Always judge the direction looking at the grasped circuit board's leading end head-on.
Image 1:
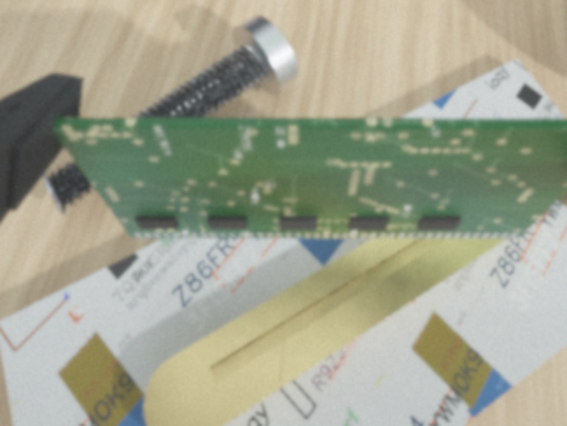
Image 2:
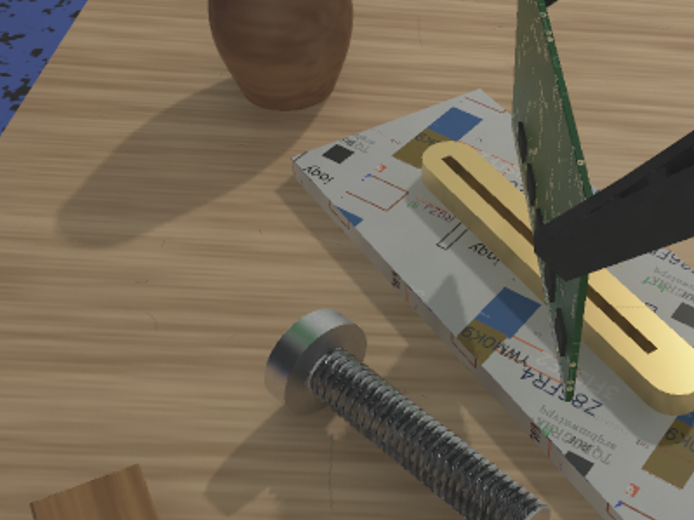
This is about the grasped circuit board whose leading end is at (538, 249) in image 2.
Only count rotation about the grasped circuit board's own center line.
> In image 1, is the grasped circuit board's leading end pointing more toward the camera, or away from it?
away

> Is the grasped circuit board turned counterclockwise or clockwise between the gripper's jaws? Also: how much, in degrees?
5.6° clockwise

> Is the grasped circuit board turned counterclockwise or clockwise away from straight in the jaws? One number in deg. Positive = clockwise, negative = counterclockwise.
5.6
